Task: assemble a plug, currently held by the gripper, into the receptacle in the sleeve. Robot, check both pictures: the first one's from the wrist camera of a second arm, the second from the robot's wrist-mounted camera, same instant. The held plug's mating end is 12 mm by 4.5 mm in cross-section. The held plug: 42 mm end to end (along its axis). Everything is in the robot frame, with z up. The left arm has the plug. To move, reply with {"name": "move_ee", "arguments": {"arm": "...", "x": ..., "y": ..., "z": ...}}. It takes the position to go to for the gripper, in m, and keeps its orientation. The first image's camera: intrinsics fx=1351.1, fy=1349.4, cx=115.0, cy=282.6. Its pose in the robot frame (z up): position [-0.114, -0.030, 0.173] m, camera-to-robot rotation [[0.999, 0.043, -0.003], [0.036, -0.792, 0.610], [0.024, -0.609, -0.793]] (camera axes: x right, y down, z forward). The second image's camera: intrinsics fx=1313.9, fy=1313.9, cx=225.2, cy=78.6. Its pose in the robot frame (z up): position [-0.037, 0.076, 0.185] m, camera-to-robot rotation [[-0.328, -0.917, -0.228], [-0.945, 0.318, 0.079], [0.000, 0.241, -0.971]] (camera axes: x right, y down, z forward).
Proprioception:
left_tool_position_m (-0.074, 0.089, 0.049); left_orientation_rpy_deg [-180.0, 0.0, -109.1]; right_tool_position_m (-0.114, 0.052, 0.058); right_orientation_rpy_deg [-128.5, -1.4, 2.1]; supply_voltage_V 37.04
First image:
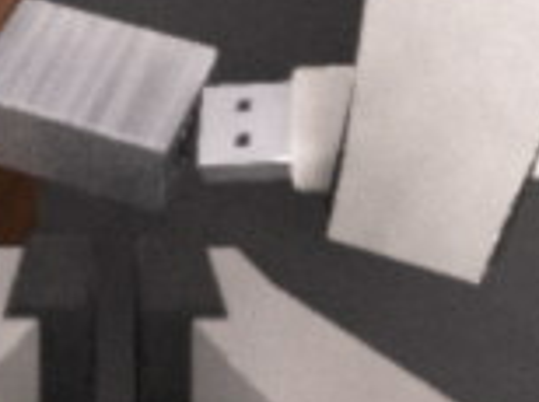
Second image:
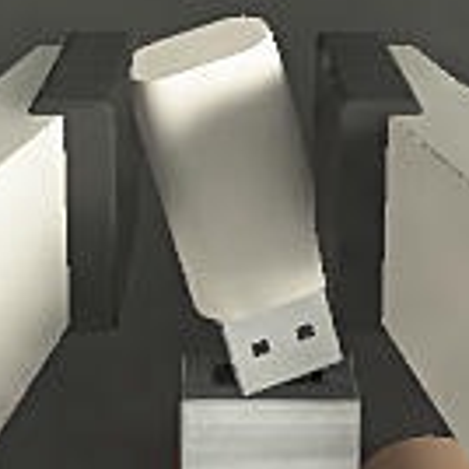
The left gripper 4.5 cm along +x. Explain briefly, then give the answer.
Now at (-0.074, 0.089, 0.049)
Move by (0.045, 0.000, 0.000)
x: -0.074 + 0.045 = -0.029
y: 0.089 + 0.000 = 0.089
z: 0.049 + 0.000 = 0.049
So: {"name": "move_ee", "arguments": {"arm": "left", "x": -0.029, "y": 0.089, "z": 0.049}}
